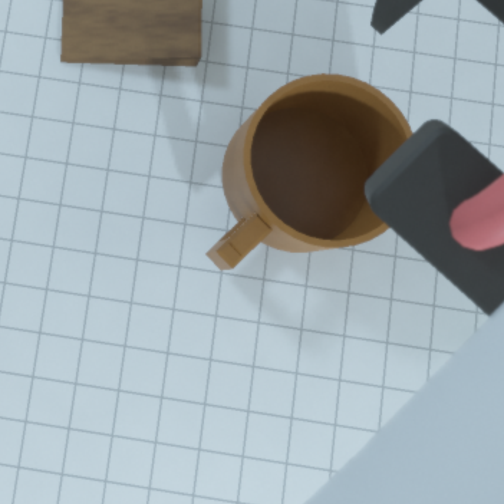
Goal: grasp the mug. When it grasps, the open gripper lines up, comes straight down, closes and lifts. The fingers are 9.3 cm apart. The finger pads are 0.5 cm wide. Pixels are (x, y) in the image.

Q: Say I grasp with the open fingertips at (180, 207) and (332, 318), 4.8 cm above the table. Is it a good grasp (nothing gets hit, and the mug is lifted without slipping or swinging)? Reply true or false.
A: true
